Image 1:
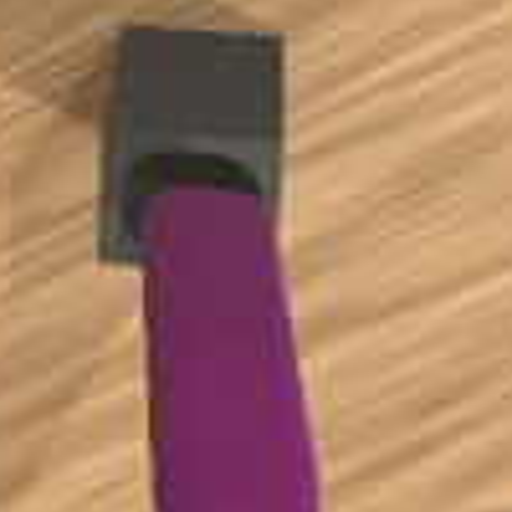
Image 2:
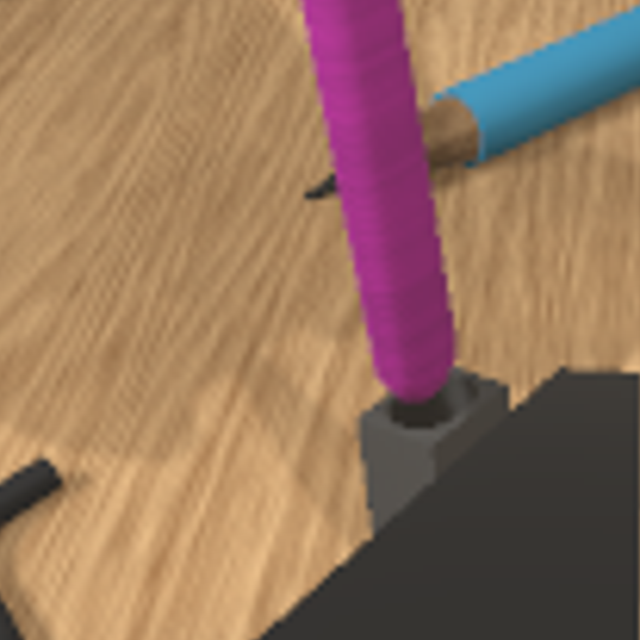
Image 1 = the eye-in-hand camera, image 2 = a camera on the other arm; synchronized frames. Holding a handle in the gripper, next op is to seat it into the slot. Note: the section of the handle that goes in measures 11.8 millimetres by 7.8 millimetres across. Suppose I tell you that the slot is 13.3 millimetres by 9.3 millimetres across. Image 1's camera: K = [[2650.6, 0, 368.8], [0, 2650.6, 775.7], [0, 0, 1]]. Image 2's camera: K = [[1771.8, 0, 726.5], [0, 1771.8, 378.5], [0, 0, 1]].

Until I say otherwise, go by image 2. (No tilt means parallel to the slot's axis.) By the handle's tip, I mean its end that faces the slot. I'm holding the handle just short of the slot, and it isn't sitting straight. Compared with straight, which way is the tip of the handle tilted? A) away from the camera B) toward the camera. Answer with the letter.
A
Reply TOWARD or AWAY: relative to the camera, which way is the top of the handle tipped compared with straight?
TOWARD
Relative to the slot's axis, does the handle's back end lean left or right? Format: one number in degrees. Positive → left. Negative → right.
+3.1
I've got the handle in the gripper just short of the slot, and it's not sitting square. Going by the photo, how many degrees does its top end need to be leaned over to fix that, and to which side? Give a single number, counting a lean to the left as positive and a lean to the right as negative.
-3.1°
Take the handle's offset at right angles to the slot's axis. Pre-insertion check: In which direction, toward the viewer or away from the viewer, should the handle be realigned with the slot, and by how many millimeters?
Away from the viewer, 1 mm
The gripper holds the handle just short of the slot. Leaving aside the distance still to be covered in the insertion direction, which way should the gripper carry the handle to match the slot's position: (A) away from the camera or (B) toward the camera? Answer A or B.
A
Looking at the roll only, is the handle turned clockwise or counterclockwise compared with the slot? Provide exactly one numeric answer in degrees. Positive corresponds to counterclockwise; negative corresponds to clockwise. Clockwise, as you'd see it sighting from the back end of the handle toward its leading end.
-3.7
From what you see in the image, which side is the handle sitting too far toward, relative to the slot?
The left
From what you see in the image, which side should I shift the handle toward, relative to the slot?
The right
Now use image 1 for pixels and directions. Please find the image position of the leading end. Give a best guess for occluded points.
[205, 217]
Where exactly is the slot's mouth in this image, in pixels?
[189, 203]
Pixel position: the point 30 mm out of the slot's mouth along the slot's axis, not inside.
[179, 312]
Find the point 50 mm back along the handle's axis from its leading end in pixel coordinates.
[230, 436]
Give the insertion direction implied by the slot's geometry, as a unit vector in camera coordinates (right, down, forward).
[-0.03, -0.48, 0.88]
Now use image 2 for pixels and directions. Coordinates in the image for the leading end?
[421, 386]
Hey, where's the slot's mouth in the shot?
[432, 401]
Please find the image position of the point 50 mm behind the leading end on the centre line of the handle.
[356, 25]
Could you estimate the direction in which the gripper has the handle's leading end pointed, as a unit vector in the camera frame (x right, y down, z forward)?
[0.05, 0.81, 0.59]
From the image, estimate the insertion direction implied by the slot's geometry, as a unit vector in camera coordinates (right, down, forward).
[0.00, 0.83, 0.55]
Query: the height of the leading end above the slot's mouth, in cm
0.3 cm
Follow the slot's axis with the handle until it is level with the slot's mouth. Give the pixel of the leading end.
[424, 406]
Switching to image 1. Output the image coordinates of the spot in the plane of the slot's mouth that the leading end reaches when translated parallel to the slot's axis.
[206, 207]
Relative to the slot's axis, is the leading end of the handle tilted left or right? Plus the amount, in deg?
left, 3.4 degrees
